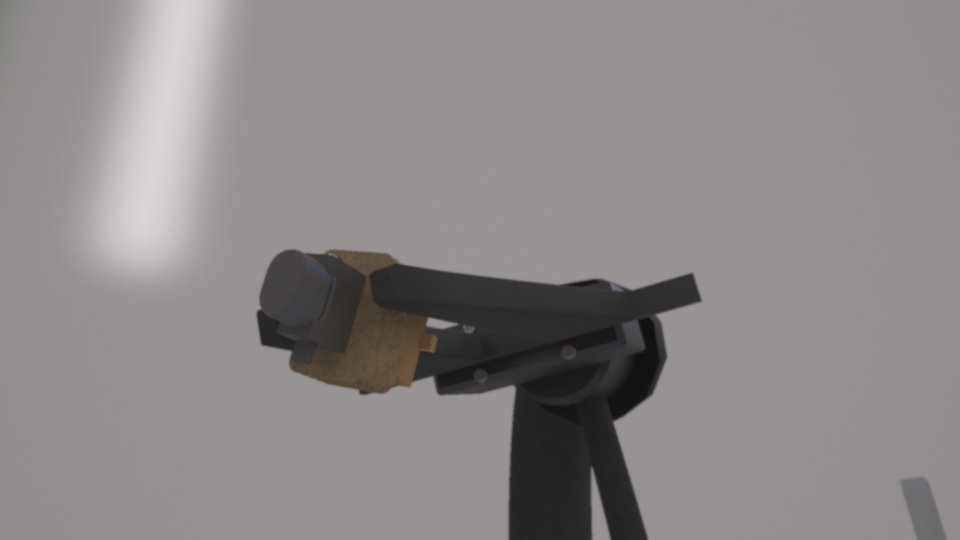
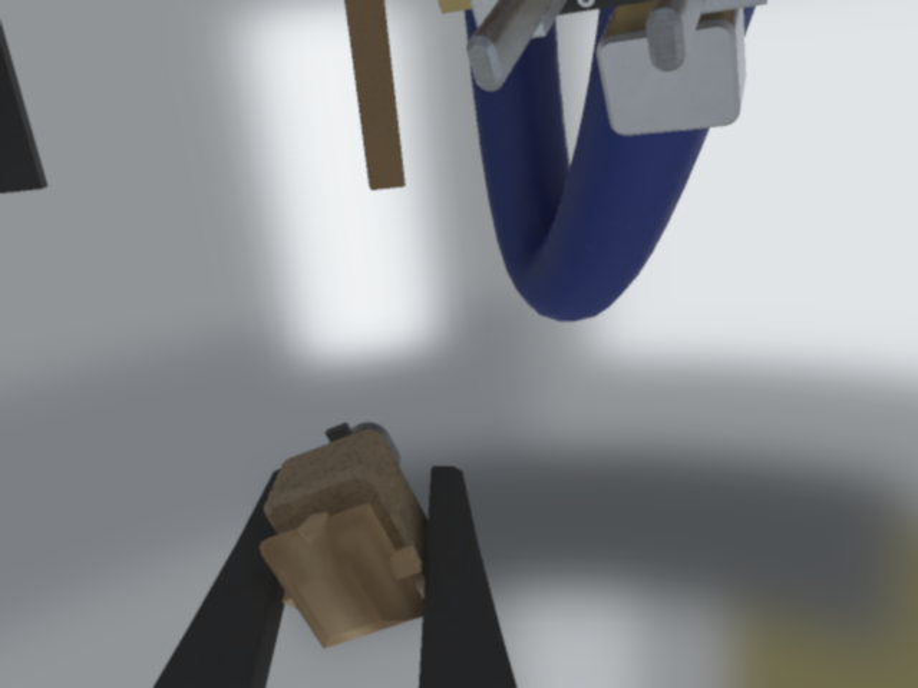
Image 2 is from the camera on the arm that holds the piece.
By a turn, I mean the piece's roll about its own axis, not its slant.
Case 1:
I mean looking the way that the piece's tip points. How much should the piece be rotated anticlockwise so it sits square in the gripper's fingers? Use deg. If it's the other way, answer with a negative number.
-22
